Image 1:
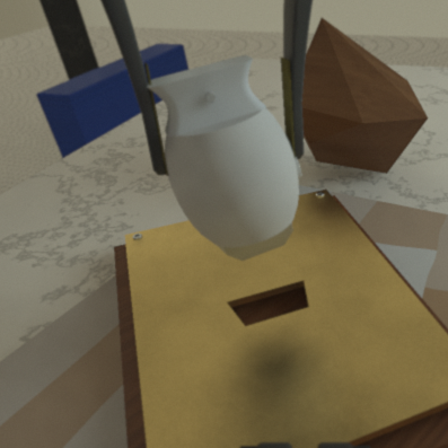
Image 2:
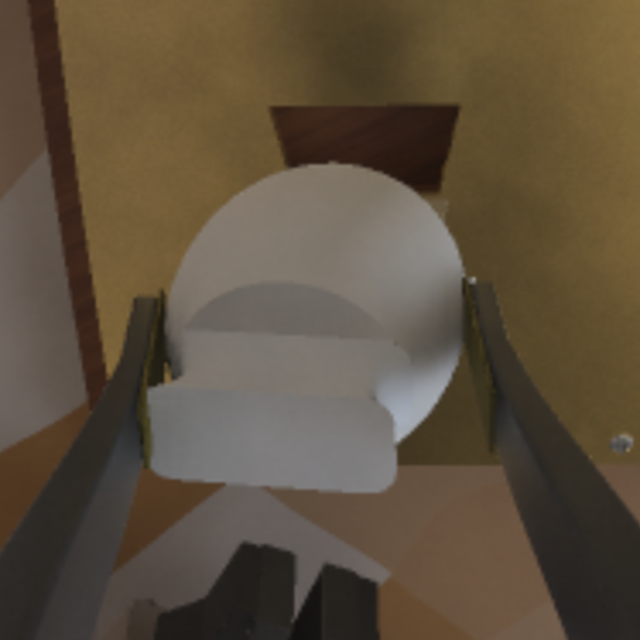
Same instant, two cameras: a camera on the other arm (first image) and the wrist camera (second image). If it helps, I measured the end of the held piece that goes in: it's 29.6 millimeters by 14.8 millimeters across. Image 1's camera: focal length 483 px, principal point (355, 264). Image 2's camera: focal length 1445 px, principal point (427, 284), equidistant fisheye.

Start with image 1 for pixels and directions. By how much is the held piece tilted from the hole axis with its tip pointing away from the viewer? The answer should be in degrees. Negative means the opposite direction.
-5
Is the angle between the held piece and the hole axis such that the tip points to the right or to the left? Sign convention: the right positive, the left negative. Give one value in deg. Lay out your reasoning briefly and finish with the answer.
Tip at (260, 247)
50 mm back along its center line: (211, 105)
If it were straight, that would be at (235, 105)
The difference has a component of 24.1 px to the left
At about 3.5 px/mm, that's 24.1 / 3.5 = 6.9 mm
Its tail end leans asin(6.9 / 50) = 8° that way, so its tip points to the right
=> 8
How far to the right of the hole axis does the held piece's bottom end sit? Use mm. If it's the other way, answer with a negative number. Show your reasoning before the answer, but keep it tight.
Tip at (260, 247), hole at (271, 303)
Gap along the axis ≈ 26.5 mm
Pushed straight in, it lands at (270, 303)
Its miss has a component of 1.8 px to the left
Scale that way ≈ 2.64 px/mm
Offset = 1.8 / 2.64 = 0.7 mm
=> -0.7
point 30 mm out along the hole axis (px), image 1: (260, 238)
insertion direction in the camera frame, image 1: [0.02, 0.80, 0.60]
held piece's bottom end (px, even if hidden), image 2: (354, 228)
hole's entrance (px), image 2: (365, 150)
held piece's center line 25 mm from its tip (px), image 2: (322, 302)
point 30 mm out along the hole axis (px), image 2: (357, 241)
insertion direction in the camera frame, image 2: [0.00, -0.53, 0.85]
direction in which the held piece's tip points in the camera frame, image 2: [0.12, -0.44, 0.89]
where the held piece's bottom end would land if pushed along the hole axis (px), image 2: (361, 148)
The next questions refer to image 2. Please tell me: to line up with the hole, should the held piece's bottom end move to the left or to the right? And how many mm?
right, 0.7 mm
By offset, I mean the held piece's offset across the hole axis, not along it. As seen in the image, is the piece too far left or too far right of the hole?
Too far left
